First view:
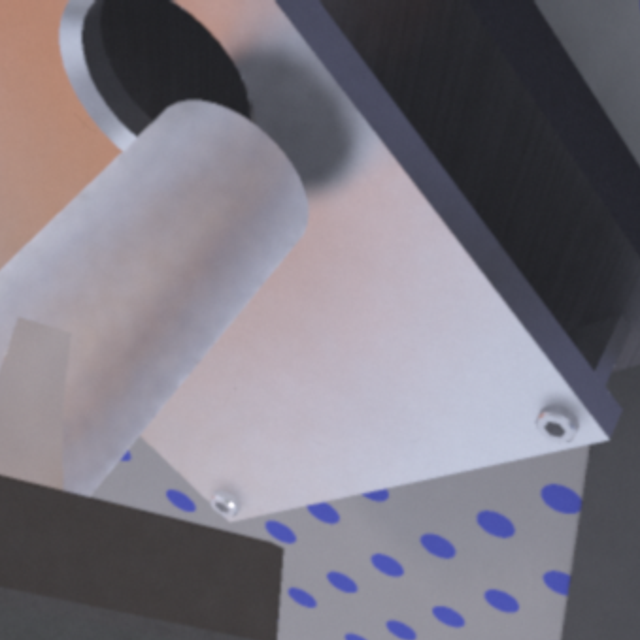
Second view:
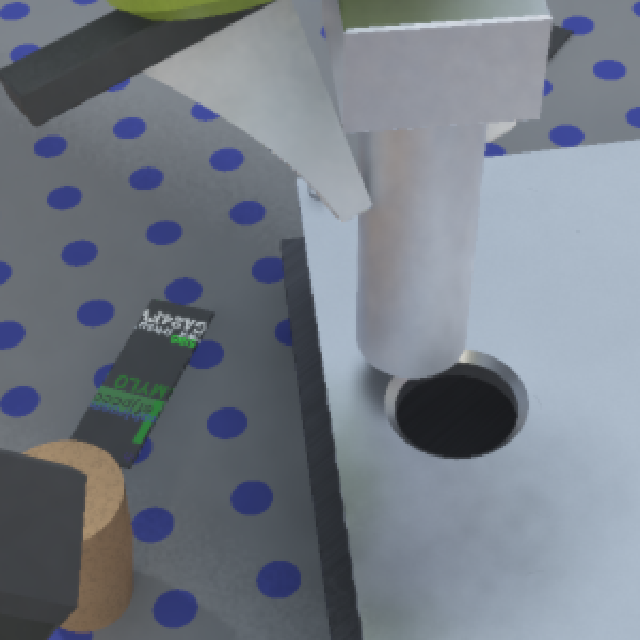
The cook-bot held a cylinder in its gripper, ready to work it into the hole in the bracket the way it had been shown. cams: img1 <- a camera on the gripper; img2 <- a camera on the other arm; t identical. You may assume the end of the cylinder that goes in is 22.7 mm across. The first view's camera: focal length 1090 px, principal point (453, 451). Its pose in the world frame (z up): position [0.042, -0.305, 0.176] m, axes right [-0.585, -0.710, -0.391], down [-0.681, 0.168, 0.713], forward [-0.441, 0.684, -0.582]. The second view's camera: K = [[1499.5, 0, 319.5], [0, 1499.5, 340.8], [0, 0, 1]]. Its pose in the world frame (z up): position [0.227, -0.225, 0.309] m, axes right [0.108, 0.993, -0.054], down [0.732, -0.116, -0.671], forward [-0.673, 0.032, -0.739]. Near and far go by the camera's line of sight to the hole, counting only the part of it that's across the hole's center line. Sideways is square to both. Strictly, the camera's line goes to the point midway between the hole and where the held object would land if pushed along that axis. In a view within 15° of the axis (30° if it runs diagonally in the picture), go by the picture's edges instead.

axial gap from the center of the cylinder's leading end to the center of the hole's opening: 7 mm
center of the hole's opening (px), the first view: (157, 90)
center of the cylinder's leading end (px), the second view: (411, 336)
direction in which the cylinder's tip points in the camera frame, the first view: [0.42, -0.72, 0.55]
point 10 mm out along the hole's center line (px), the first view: (113, 131)
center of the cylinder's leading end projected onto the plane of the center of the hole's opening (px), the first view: (256, 151)
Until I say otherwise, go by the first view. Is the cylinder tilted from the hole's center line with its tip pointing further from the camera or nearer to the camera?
nearer
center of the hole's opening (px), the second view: (456, 402)
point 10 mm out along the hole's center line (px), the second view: (457, 369)
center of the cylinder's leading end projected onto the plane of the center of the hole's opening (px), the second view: (411, 358)
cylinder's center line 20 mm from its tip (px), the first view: (139, 279)
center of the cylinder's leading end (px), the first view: (230, 180)
